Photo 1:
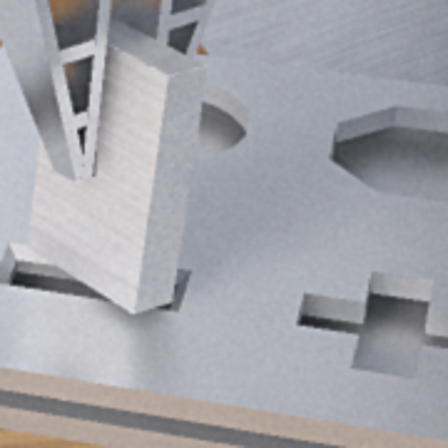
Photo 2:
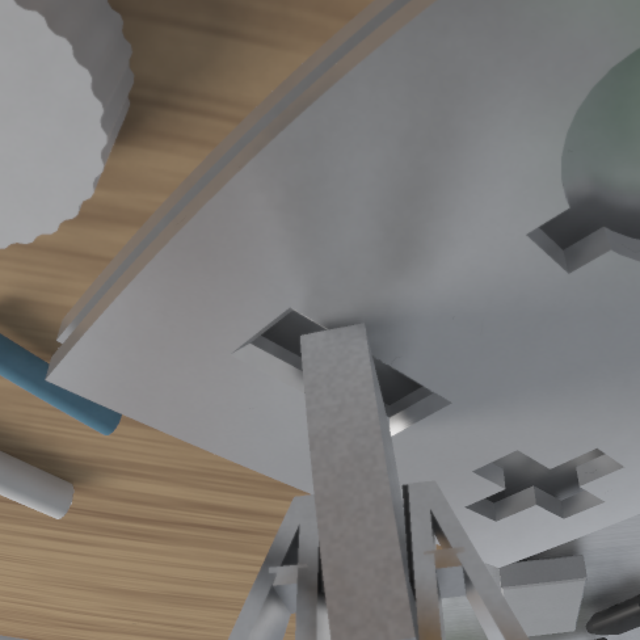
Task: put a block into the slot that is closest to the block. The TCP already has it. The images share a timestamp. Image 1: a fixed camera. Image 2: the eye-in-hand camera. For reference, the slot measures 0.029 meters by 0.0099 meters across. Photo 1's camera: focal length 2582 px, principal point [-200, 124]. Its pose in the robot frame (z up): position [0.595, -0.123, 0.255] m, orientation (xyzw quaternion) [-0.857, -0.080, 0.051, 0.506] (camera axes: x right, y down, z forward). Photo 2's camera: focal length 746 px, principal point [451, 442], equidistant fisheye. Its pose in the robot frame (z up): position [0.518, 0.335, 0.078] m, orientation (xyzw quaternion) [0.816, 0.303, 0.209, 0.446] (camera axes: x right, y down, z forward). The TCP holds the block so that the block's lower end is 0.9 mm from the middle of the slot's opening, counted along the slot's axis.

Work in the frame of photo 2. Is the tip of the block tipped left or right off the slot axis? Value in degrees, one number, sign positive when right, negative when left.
-6.1
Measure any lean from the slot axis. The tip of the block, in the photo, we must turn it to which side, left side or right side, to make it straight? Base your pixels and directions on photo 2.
right
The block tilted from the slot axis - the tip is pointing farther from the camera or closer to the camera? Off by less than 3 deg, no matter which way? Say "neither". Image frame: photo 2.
neither
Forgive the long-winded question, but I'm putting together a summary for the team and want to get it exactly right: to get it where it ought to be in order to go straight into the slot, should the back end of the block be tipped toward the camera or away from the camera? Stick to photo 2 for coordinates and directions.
Away
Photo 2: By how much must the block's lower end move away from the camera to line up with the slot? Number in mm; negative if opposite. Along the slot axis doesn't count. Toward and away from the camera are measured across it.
-1
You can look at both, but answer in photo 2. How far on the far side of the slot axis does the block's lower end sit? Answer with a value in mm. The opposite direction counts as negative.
1
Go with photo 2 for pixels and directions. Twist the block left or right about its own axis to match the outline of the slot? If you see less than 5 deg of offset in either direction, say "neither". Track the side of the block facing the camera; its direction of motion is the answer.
Left
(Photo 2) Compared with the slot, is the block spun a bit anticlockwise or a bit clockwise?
clockwise
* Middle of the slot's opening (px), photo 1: [91, 276]
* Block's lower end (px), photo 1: [98, 274]
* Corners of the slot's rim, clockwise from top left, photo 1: [17, 250], [178, 274], [168, 304], [4, 278]
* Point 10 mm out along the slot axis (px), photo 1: [94, 227]
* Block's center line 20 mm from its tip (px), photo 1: [112, 171]
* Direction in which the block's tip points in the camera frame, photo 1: [-0.07, 0.91, 0.41]
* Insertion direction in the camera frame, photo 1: [0.01, 0.88, 0.48]
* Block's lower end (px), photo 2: [349, 388]
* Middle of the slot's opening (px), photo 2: [345, 379]
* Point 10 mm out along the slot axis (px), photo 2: [345, 436]
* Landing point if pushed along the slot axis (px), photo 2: [349, 384]
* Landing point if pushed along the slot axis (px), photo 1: [98, 278]
